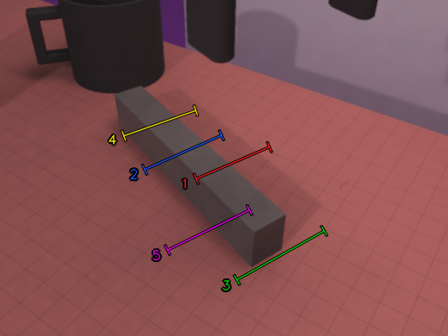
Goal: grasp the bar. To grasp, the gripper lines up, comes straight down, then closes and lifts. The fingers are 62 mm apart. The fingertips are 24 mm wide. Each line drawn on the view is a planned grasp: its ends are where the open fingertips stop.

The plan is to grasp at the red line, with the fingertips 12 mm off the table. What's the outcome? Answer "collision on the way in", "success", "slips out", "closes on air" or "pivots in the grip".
collision on the way in
